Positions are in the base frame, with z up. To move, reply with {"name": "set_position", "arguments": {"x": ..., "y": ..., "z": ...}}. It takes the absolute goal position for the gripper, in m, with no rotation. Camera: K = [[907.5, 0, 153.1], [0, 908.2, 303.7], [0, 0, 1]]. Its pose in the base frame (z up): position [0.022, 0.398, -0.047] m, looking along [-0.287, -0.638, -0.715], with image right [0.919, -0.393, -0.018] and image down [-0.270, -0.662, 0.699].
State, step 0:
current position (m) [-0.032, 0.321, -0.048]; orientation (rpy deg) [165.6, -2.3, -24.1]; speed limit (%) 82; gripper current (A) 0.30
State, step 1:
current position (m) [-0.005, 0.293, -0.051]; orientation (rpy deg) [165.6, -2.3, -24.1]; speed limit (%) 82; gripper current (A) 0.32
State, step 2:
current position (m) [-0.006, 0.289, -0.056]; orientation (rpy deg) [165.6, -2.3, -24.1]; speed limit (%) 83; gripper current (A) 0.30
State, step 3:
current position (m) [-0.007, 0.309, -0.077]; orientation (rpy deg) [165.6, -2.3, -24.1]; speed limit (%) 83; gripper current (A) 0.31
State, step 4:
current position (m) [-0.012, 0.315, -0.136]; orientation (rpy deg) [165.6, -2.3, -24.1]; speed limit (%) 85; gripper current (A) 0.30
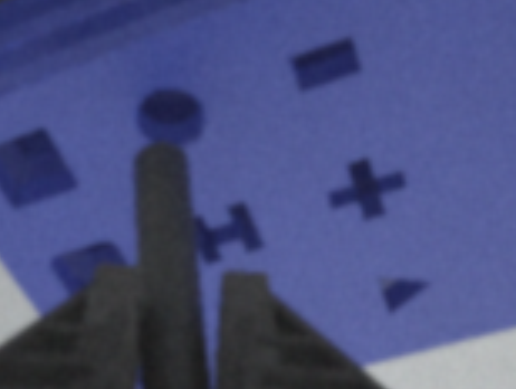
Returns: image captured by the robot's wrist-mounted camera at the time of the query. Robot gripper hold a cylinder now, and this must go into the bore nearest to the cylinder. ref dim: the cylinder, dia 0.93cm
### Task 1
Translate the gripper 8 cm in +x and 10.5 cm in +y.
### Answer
{"name": "set_position", "arguments": {"x": 0.068, "y": 0.420, "z": -0.136}}

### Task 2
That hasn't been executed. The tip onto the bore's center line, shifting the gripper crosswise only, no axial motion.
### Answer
{"name": "set_position", "arguments": {"x": -0.010, "y": 0.316, "z": -0.136}}
